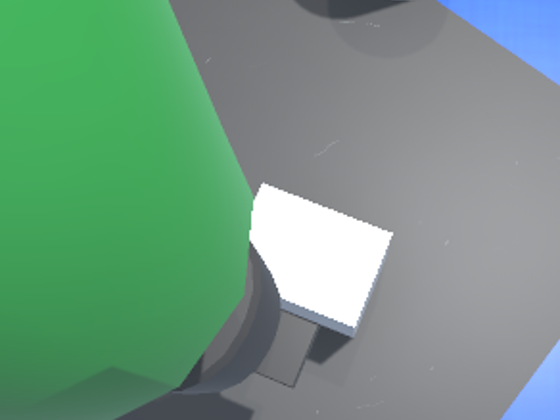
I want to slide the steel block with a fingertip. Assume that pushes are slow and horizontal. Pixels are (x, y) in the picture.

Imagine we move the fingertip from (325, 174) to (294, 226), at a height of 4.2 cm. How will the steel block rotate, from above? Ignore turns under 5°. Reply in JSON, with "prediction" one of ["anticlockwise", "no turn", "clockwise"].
{"prediction": "anticlockwise"}
